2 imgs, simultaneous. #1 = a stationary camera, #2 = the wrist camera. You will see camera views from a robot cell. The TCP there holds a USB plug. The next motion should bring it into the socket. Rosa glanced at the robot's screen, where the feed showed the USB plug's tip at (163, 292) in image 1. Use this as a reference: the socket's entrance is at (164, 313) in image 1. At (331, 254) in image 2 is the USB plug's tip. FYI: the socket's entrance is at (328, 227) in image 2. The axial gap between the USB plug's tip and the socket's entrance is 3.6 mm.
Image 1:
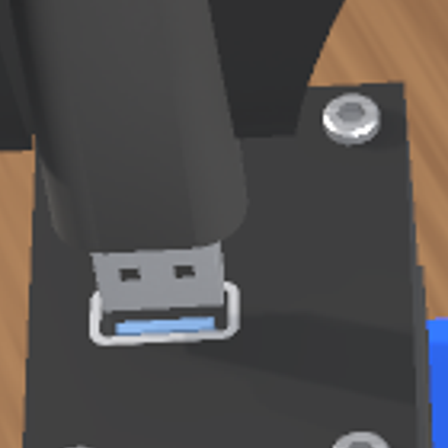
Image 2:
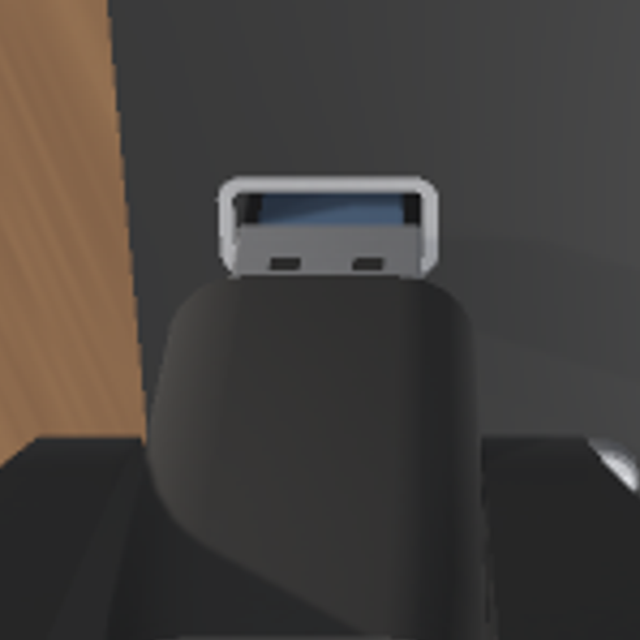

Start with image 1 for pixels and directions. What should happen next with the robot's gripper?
It's lined up and straight, so push it straight in.
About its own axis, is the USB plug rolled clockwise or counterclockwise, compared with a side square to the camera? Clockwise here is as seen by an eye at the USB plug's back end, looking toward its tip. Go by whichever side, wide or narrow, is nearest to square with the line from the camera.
Clockwise
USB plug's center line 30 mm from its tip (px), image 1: (129, 85)
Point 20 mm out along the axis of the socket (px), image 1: (142, 180)
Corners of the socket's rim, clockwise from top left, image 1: (100, 296), (228, 288), (228, 330), (99, 337)
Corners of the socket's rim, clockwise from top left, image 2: (232, 191), (423, 191), (423, 262), (236, 262)
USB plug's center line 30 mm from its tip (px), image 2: (308, 512)
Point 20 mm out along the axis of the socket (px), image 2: (314, 379)
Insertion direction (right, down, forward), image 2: [0.00, -0.56, 0.83]
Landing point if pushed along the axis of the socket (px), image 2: (333, 230)
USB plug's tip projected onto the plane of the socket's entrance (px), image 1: (167, 314)
